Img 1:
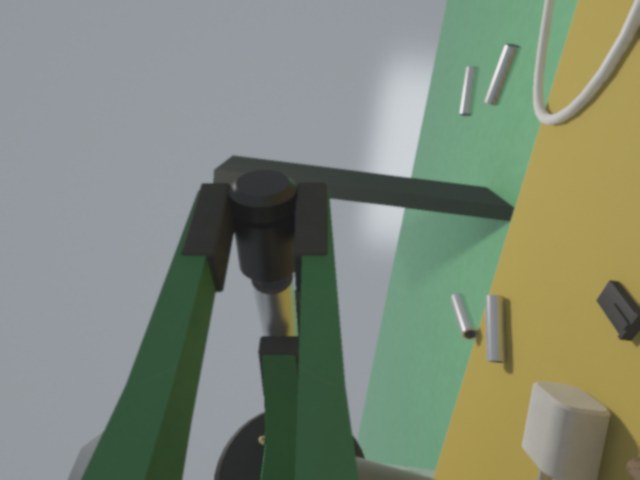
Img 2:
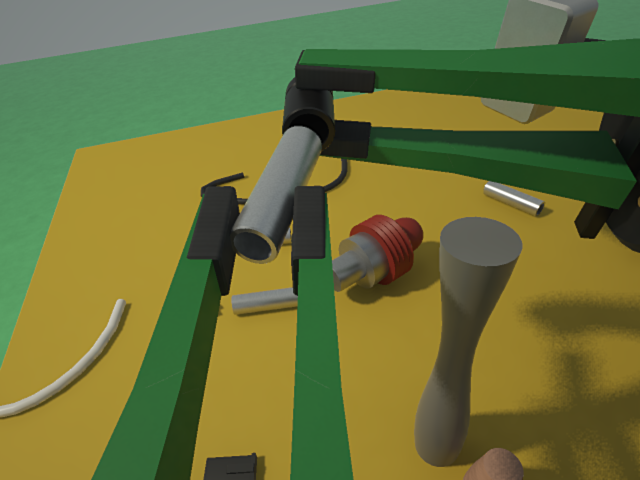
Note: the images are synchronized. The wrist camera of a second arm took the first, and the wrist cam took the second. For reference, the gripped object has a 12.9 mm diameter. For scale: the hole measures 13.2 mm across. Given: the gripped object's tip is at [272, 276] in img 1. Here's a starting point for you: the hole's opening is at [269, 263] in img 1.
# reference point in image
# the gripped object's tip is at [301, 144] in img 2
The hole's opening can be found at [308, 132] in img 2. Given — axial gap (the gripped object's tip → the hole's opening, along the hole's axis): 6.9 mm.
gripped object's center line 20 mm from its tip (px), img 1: [277, 309]
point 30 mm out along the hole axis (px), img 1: [275, 332]
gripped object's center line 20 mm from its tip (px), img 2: [283, 183]
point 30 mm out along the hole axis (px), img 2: [307, 190]
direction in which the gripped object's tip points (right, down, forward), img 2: [0.25, -0.70, 0.67]
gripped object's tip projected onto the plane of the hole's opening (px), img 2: [302, 132]
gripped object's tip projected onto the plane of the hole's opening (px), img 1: [270, 258]

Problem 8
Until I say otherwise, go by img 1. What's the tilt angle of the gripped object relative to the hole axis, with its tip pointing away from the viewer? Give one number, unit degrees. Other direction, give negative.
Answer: -14

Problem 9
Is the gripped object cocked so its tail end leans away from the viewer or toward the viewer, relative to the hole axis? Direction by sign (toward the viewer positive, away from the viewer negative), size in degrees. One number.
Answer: -14

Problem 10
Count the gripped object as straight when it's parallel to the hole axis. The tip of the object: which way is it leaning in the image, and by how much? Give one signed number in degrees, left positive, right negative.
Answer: 2°

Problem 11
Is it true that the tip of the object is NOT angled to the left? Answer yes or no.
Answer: no

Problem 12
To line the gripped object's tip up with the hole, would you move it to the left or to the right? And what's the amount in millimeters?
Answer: 0.5 mm left

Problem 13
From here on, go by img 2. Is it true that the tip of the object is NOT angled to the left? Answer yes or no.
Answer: yes

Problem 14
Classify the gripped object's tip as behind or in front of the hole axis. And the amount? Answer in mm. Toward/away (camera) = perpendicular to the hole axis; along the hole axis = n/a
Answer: 0.3 mm behind
